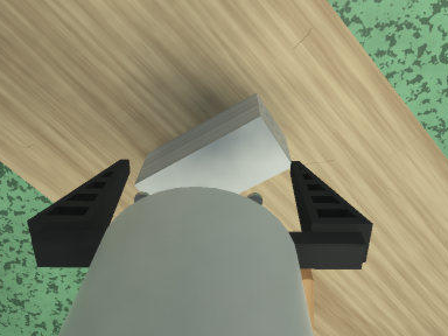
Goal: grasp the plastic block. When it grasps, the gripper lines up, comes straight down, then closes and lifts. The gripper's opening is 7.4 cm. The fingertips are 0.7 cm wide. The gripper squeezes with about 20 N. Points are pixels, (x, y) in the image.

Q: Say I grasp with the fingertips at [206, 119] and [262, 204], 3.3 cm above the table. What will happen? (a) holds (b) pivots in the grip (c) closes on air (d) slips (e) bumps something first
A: a
